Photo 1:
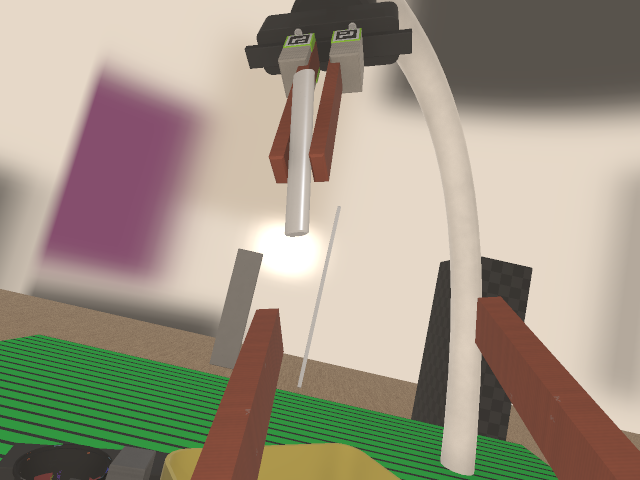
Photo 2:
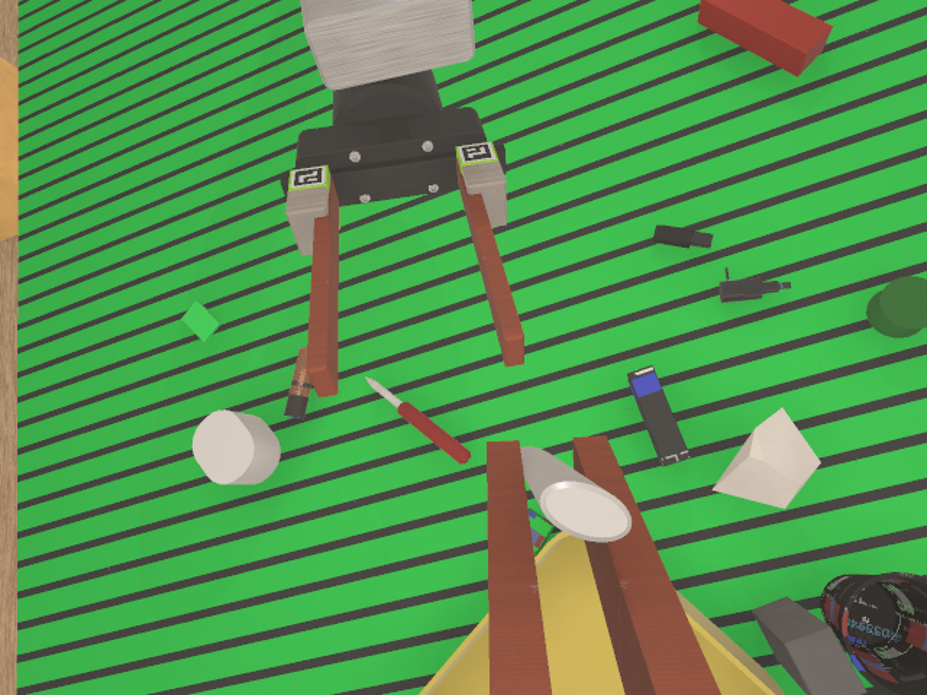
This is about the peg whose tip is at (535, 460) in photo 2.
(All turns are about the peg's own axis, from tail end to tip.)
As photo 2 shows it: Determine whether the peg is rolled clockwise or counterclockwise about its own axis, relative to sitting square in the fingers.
clockwise
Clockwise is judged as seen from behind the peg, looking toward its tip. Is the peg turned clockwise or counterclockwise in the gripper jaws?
clockwise
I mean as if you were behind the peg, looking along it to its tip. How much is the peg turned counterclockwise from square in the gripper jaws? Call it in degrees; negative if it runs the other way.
-21
